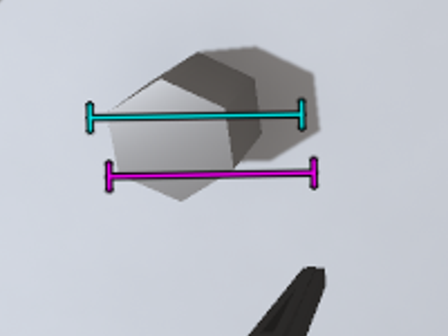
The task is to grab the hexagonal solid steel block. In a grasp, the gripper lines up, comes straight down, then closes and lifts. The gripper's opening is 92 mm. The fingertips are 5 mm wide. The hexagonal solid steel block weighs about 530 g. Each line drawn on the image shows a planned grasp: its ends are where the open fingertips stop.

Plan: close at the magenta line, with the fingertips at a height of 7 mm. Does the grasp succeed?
No.
